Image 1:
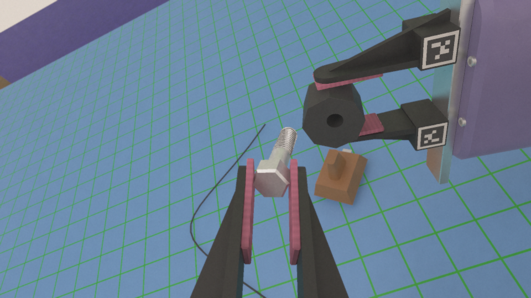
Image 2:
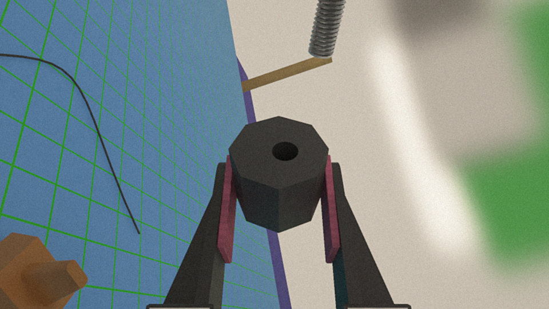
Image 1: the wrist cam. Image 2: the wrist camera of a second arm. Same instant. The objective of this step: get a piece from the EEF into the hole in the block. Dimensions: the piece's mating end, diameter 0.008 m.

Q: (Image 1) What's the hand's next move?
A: Swing the piece's rear end 6.8 degrees right and 6.3 degrees farther from the camera, pivoting on its tip. Move the piece 21.5 mm right and 7.5 mm farther from the camera. Then guide it straight in.
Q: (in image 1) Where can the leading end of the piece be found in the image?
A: (288, 134)
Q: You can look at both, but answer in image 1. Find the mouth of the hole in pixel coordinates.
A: (334, 120)
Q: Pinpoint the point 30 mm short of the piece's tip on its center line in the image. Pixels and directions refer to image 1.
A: (273, 174)
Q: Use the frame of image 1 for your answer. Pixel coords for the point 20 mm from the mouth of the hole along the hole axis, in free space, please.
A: (336, 145)
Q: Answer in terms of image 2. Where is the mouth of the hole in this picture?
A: (285, 151)
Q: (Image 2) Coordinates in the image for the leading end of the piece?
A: (320, 53)
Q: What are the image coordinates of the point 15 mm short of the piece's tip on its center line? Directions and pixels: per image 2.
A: (331, 1)
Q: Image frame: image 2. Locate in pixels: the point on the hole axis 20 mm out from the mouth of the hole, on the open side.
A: (286, 99)
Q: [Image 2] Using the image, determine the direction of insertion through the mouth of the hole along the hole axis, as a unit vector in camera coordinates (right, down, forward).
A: [0.00, 0.68, 0.73]
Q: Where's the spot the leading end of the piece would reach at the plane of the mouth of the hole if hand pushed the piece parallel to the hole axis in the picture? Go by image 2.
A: (314, 110)
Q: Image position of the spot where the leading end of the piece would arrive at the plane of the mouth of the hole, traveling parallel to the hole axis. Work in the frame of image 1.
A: (291, 108)
